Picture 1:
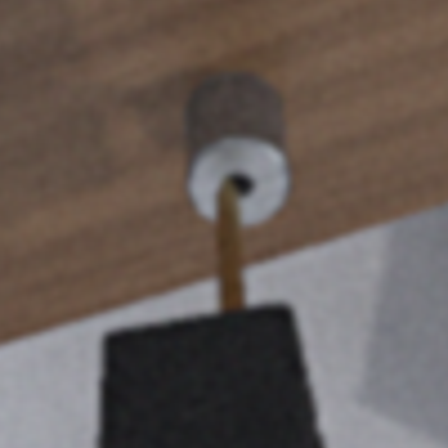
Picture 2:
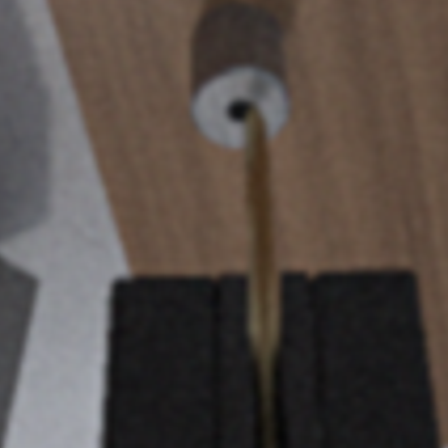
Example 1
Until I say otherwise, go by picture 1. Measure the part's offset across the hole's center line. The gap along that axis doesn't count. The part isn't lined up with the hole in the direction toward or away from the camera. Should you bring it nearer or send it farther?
Farther
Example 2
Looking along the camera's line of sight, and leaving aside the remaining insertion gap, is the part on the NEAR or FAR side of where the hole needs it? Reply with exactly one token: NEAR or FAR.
NEAR
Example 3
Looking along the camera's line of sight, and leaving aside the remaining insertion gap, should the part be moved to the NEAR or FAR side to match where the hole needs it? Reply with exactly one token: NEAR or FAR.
FAR
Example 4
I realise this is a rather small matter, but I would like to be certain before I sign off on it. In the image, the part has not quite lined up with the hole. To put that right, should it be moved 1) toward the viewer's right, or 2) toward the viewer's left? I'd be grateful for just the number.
1
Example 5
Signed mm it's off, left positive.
1.0 mm
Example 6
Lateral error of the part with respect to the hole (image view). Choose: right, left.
Left
